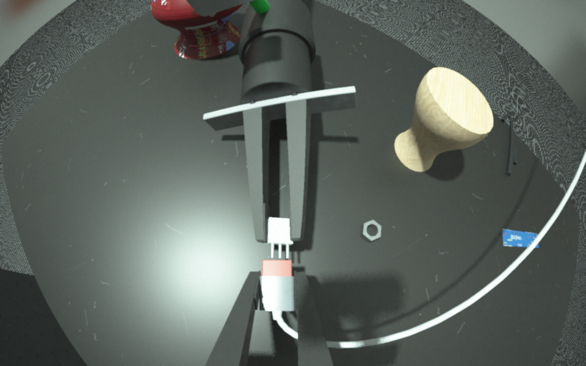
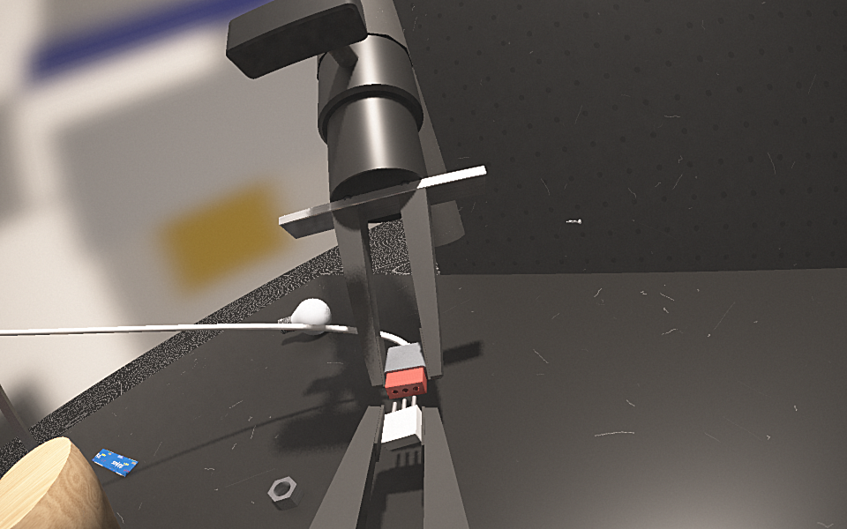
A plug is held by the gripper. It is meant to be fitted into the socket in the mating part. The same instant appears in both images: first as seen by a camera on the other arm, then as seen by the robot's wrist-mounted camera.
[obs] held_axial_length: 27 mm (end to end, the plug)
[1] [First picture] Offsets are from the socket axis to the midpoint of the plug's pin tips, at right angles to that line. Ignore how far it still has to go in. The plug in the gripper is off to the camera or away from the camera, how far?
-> Away from the camera, 4 mm.

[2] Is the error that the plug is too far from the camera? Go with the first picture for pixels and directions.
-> Yes

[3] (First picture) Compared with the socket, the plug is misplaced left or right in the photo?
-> Right
